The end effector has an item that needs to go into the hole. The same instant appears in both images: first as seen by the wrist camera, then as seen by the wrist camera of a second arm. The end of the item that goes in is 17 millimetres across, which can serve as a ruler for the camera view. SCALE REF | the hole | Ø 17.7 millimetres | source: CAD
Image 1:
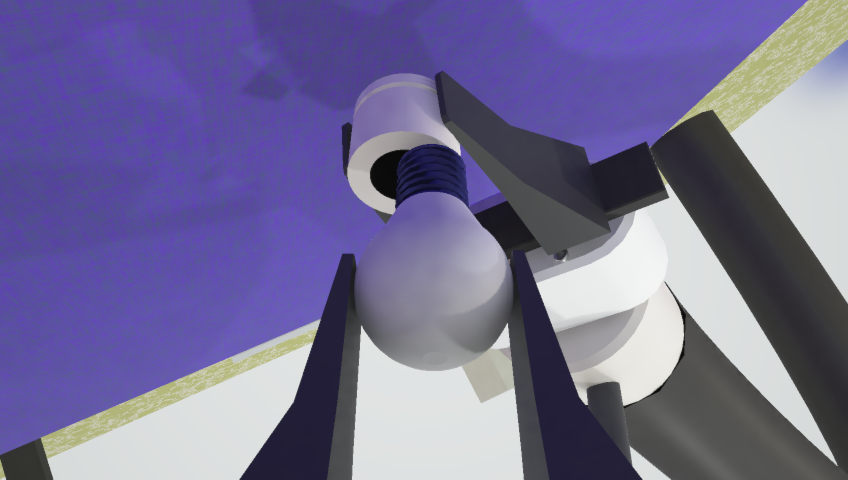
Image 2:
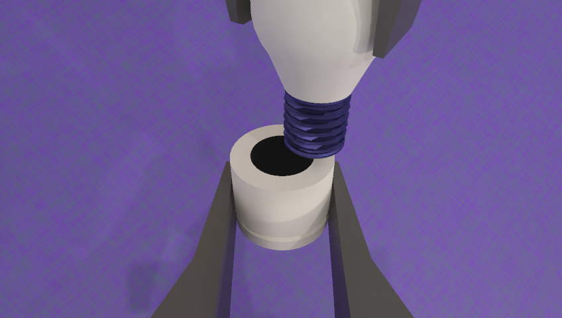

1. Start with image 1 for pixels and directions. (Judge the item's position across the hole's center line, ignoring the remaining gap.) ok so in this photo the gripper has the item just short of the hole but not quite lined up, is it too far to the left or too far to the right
too far to the right
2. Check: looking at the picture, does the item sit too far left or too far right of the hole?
Too far right
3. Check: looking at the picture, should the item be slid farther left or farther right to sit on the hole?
Farther left
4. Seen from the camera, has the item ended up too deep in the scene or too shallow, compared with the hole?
Too shallow
